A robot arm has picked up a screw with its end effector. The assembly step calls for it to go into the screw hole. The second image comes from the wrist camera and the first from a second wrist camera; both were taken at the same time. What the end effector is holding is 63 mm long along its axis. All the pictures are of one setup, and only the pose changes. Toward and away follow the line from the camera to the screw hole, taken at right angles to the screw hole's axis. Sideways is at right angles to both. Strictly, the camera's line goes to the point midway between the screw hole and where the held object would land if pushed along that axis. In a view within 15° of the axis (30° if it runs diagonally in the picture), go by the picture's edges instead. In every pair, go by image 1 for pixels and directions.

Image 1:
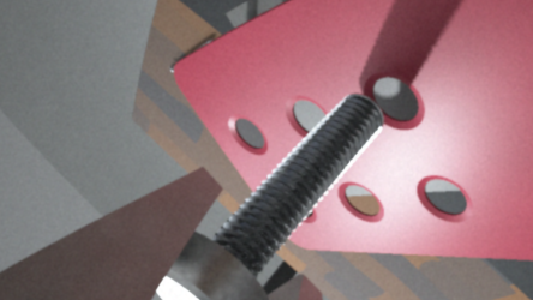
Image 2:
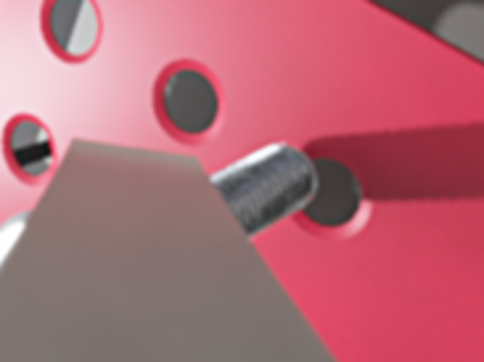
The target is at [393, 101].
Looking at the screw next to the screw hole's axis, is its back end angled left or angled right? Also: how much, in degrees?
0 degrees

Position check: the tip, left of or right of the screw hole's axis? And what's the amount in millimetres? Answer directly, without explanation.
3.4 mm left

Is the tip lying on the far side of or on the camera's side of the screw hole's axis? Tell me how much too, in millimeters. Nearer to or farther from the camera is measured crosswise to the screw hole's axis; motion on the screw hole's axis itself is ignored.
5.2 mm to the far side

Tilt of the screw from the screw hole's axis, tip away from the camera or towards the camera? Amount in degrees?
0 degrees
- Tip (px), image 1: [364, 112]

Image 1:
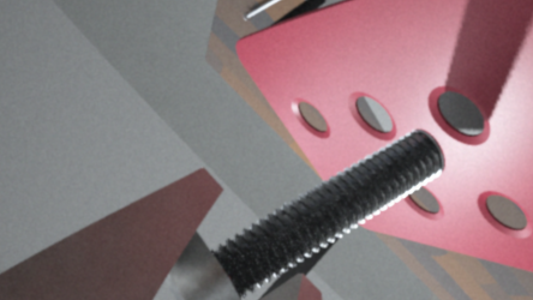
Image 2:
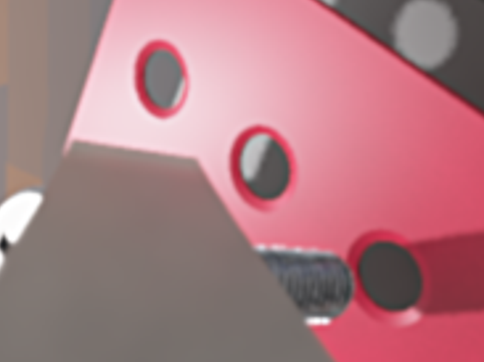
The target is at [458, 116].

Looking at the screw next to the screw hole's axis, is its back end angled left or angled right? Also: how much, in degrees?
15 degrees left

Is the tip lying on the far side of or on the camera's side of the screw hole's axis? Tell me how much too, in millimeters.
6.1 mm to the far side

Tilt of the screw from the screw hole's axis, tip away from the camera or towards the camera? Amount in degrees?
1 degree away
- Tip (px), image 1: [428, 151]

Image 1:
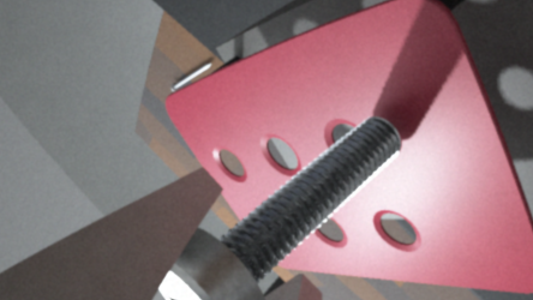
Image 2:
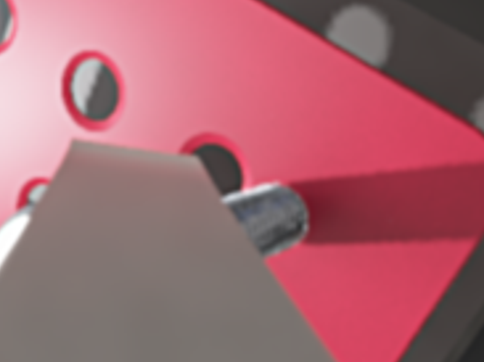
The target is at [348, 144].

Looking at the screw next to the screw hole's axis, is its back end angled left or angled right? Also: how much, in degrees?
5 degrees left

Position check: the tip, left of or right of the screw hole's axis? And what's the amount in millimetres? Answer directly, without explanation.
4.7 mm right

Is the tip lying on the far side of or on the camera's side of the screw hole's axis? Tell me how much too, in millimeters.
15.0 mm to the camera's side

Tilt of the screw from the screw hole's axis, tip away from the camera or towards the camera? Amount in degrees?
1 degree away
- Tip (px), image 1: [383, 136]
